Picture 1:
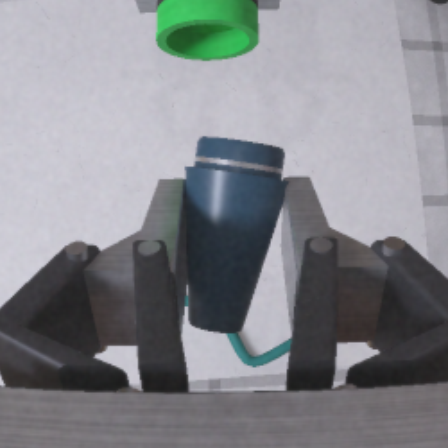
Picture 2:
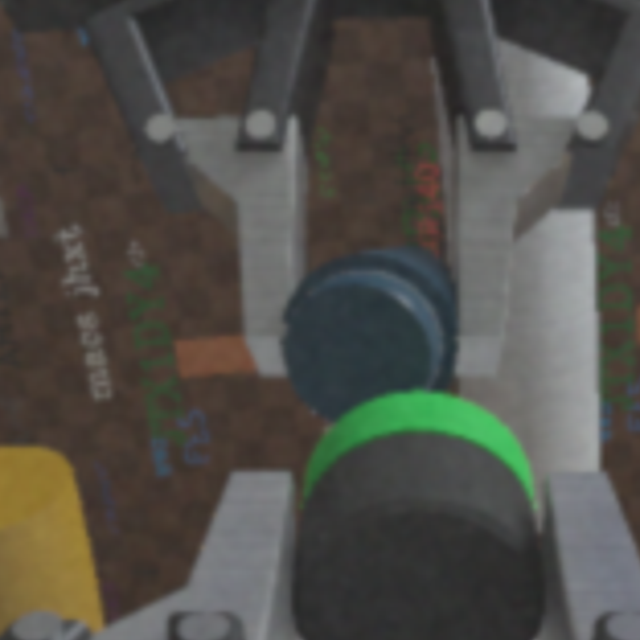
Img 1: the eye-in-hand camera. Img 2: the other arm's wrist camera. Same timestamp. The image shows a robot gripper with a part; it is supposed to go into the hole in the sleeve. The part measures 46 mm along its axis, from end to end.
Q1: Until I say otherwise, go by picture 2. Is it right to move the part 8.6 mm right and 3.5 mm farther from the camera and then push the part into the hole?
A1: Not yet. Swing the part's back end 10° left and 10° closer to the camera, pivoting on its tip. Then make that move, and guide it straight in.

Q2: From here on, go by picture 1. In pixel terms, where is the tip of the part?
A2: [241, 143]

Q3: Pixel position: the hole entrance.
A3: [207, 41]

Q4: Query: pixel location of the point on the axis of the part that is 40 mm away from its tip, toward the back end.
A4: [218, 302]

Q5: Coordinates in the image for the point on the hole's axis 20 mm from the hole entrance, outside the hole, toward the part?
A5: [208, 112]

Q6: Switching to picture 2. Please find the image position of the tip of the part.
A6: [357, 357]

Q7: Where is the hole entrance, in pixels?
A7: [418, 493]

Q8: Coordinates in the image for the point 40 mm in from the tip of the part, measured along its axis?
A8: [406, 293]

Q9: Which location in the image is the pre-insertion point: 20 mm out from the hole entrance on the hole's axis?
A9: [418, 414]

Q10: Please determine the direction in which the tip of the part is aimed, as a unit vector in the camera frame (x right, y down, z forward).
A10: [-0.16, 0.40, -0.90]

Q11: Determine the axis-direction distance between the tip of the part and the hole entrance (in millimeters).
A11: 29.3 mm

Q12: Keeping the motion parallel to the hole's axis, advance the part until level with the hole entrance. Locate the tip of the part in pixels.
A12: [347, 464]

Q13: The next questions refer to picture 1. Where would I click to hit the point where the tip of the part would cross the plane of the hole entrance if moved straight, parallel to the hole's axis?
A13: [239, 34]
